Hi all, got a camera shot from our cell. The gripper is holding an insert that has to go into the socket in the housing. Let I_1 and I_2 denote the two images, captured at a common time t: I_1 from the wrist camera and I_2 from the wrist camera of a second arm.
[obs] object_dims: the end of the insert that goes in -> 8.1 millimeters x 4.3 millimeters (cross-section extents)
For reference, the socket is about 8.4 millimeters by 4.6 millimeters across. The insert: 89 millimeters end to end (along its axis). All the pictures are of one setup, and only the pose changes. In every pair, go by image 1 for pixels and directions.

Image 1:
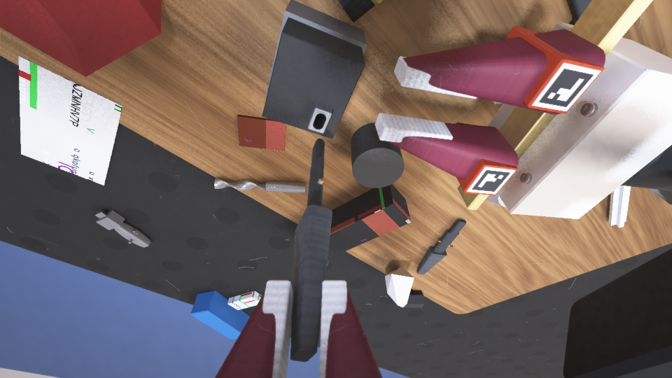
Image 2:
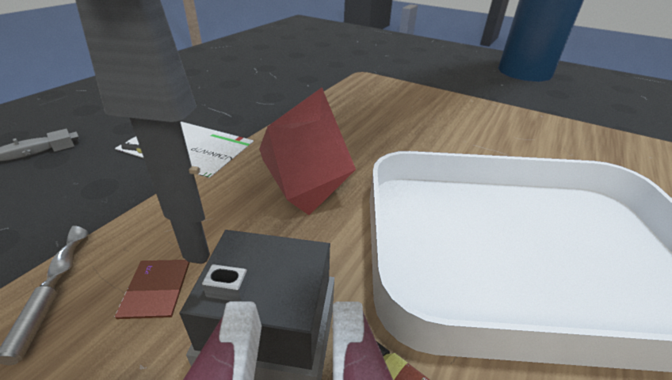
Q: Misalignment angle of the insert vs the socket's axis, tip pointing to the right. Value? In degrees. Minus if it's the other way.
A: 0

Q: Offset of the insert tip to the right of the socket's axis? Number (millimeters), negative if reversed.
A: 0

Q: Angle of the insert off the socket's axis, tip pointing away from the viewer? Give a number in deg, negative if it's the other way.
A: 0

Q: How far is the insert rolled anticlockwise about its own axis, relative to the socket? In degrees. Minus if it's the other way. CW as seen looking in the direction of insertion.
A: -1

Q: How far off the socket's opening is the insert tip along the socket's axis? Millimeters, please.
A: 9 mm

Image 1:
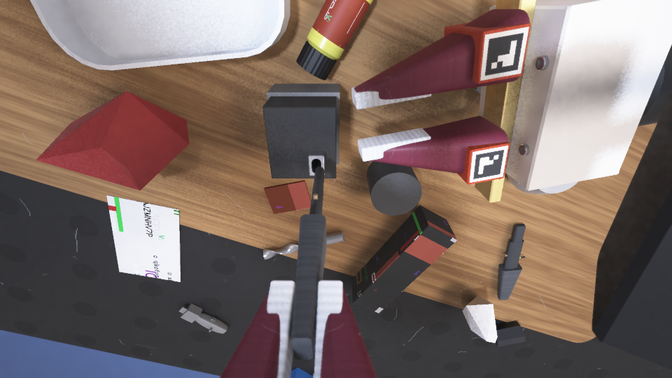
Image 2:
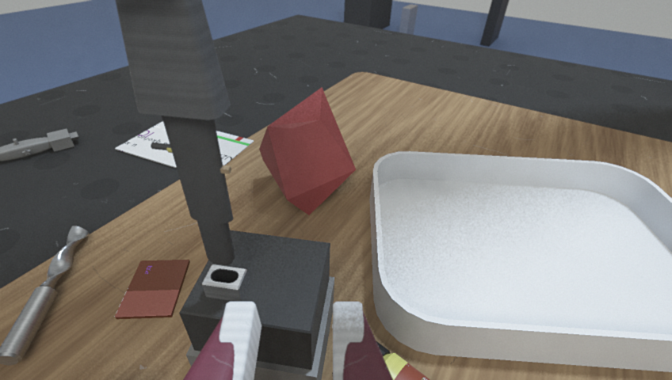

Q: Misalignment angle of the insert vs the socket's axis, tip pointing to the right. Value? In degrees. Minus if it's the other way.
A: 0

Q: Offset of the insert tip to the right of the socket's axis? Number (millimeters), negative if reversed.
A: +2

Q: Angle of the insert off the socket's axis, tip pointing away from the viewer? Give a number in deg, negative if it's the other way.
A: 0

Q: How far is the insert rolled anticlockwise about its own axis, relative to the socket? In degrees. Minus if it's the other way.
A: 0

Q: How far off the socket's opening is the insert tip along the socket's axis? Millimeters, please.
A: 10 mm

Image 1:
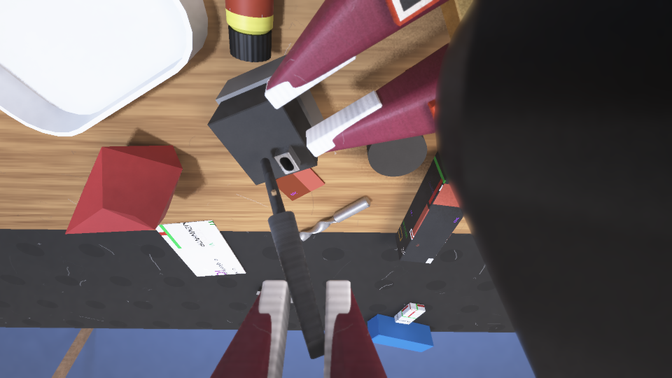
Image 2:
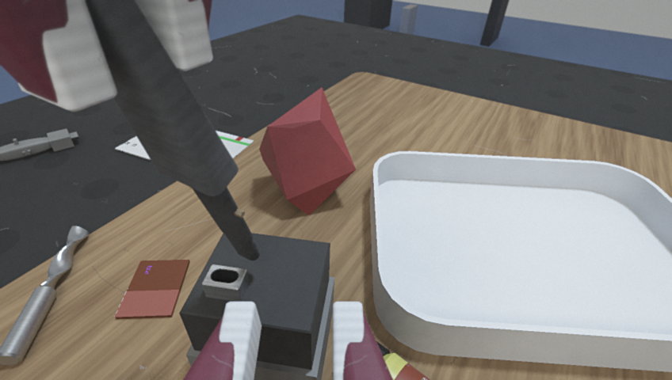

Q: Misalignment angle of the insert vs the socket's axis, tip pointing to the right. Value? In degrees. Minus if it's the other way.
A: -16

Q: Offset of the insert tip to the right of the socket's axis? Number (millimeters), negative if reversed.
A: -10

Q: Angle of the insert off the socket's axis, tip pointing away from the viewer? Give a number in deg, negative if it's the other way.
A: +12

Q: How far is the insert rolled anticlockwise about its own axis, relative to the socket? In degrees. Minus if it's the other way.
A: -19

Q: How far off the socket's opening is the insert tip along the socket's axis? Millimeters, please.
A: 2 mm
